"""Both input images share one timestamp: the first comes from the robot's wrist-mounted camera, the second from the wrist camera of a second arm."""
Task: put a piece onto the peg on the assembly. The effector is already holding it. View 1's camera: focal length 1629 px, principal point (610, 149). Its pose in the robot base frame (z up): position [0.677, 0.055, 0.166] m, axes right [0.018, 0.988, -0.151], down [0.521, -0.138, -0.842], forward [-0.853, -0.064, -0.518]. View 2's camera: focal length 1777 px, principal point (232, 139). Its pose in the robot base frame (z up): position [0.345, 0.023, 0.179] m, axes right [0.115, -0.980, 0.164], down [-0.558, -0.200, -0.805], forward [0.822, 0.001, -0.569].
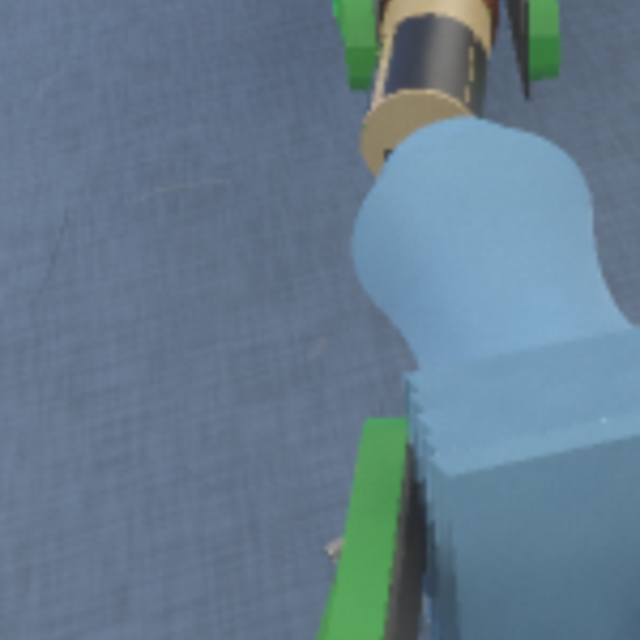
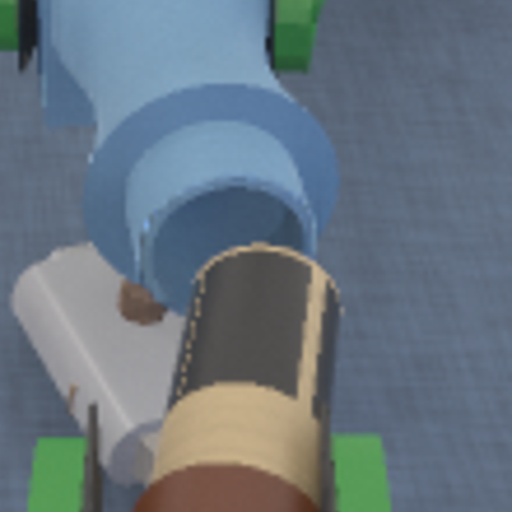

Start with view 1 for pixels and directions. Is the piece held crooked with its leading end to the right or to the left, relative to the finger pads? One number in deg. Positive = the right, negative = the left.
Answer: -16.2

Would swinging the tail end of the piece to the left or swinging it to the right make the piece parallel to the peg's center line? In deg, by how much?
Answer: left, 15.9°

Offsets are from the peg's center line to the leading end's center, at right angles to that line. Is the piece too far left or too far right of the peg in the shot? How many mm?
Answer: Right, 5.0 mm

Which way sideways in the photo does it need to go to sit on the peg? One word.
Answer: left

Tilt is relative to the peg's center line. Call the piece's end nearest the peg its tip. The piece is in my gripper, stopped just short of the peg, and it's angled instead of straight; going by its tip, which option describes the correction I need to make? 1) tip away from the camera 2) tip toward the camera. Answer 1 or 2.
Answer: 2

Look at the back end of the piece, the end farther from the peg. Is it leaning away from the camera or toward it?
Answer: Toward it
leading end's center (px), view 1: (454, 185)
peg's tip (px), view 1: (420, 144)
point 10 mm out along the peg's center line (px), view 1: (414, 186)
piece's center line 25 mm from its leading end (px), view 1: (502, 299)
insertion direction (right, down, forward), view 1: [-0.02, -0.54, 0.84]
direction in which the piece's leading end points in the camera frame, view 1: [-0.30, -0.51, 0.80]
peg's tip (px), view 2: (265, 306)
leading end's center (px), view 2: (228, 251)
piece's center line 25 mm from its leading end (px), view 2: (193, 131)
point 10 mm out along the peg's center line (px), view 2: (273, 251)
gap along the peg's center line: 9.5 mm
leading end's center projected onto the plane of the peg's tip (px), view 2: (218, 304)
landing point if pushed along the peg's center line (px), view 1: (458, 145)
